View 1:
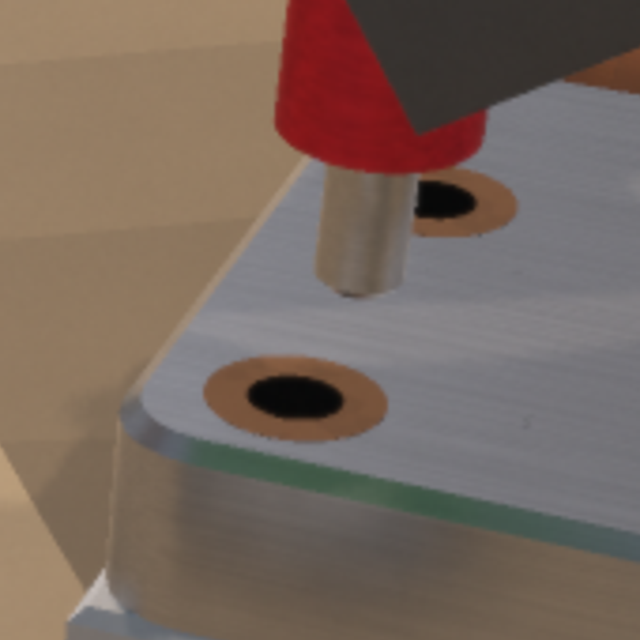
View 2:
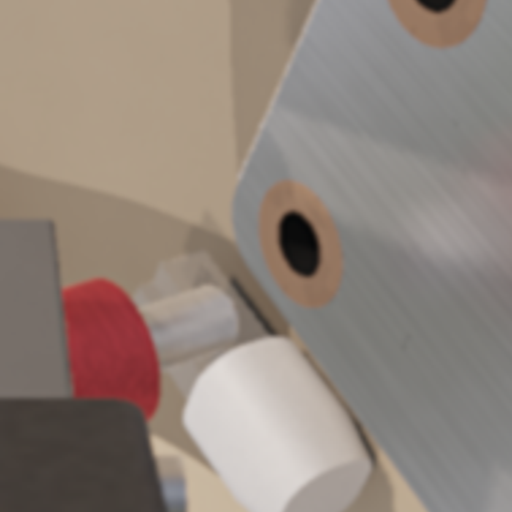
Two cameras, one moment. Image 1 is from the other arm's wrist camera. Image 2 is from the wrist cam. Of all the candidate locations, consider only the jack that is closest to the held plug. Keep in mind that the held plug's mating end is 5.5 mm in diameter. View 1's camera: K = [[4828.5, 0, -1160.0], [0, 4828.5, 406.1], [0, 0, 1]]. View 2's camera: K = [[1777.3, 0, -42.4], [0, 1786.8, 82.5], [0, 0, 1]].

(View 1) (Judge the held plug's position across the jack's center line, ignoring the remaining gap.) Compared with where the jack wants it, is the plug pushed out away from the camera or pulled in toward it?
Pulled in

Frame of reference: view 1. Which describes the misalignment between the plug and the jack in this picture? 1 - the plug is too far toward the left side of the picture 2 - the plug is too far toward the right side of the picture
2
